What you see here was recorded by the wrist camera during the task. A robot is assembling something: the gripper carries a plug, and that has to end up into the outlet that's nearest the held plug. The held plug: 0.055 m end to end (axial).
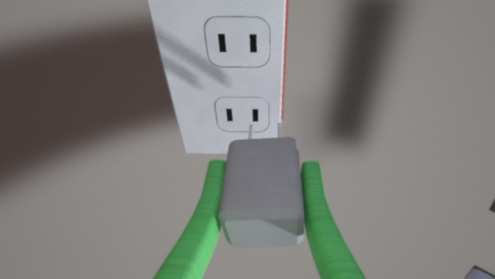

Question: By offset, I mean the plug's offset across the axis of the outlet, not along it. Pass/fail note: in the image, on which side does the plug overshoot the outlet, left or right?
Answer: Right
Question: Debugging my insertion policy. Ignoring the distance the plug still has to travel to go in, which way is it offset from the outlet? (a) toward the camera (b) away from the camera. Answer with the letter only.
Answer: a
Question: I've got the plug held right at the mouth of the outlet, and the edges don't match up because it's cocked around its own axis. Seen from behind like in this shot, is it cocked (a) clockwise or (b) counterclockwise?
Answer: b
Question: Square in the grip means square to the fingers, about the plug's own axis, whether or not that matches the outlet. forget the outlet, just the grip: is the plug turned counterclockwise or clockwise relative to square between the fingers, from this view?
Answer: counterclockwise
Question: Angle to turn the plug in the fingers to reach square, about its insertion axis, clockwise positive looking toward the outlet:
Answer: +5°
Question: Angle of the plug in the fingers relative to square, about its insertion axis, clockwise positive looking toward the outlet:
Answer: -5°
